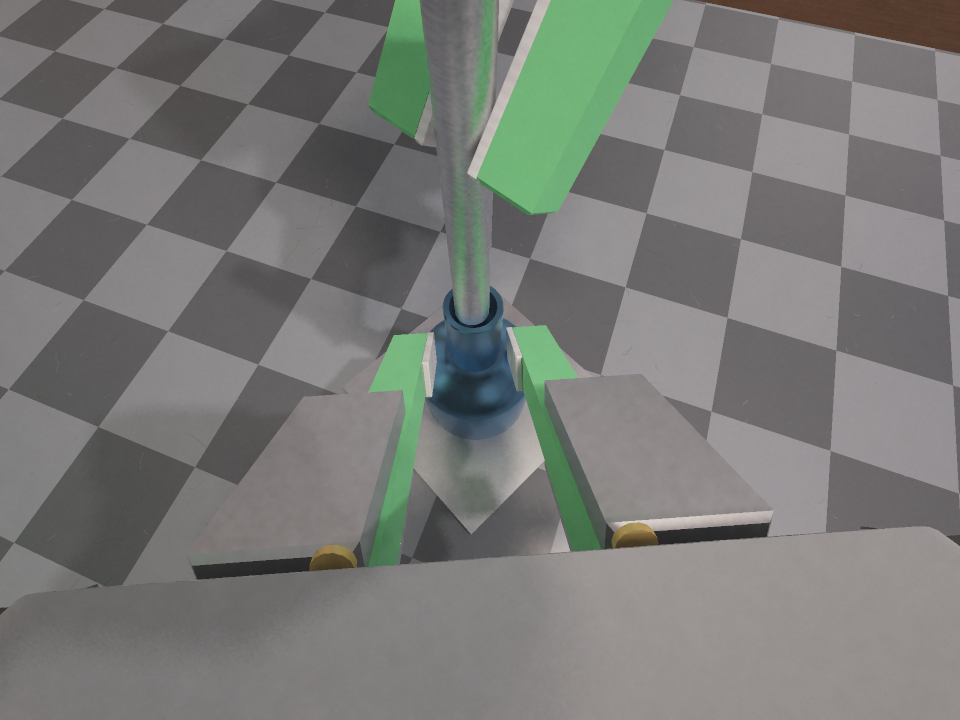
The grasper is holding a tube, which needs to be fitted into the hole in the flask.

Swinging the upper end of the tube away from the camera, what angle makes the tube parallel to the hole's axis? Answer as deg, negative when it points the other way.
1
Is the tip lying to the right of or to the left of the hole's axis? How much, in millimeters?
Left, 0.4 mm
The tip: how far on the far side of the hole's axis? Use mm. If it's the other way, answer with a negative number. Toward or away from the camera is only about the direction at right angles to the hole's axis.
-2.0
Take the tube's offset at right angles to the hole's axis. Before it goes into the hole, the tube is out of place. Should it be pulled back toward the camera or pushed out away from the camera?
Pushed out
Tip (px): (472, 309)
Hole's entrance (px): (473, 306)
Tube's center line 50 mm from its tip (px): (467, 187)
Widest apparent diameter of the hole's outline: 48 px
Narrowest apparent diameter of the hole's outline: 42 px
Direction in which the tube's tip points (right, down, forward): [0.00, 0.39, 0.92]
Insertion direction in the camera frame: [0.00, 0.40, 0.92]
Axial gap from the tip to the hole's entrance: 1.4 mm
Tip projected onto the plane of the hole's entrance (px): (472, 312)
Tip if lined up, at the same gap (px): (473, 304)
